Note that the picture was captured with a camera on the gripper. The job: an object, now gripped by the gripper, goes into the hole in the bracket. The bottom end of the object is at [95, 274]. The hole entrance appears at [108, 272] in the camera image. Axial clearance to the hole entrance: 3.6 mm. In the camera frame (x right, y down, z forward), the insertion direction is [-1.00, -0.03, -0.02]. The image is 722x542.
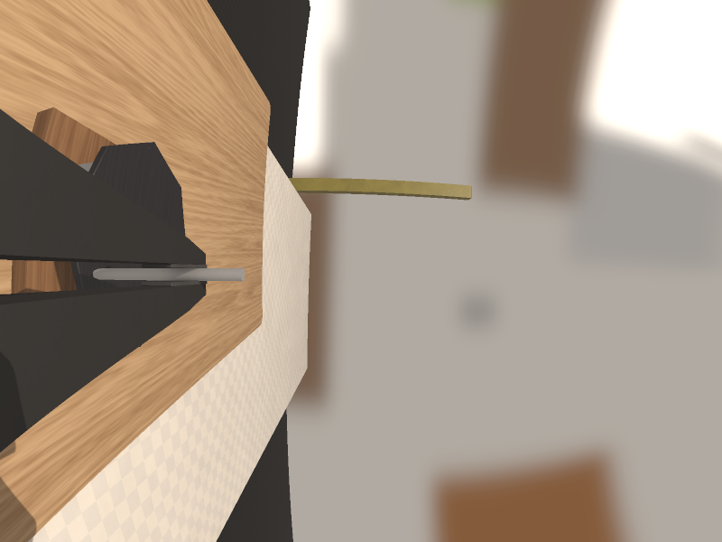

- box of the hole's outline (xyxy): [104, 266, 112, 279]
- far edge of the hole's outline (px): [112, 272]
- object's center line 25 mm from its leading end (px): [143, 274]
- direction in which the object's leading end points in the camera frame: [-1.00, 0.00, 0.00]
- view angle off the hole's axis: 50.0 degrees
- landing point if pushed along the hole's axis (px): [88, 273]
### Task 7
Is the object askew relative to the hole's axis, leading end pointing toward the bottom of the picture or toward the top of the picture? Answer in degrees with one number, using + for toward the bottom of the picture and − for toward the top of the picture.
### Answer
1.7
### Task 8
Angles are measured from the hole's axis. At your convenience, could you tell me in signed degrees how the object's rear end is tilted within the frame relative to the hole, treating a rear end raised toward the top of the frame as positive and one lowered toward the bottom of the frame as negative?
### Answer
+1.7°
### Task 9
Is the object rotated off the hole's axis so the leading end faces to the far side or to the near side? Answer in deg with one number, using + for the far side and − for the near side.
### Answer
1.2
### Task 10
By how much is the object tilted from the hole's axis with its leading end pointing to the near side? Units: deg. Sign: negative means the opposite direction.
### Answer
-1.2
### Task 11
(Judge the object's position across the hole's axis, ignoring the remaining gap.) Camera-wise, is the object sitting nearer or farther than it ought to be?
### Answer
nearer
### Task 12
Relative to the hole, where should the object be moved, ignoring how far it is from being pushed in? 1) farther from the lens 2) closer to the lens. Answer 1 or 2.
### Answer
1
